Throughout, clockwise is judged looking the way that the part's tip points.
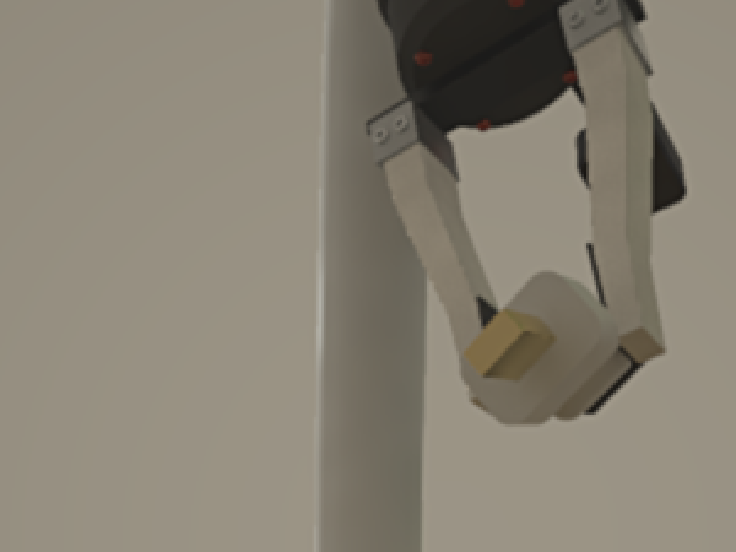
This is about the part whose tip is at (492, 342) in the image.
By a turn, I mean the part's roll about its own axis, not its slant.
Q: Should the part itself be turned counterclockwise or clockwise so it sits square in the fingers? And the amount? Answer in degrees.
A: counterclockwise, 23°
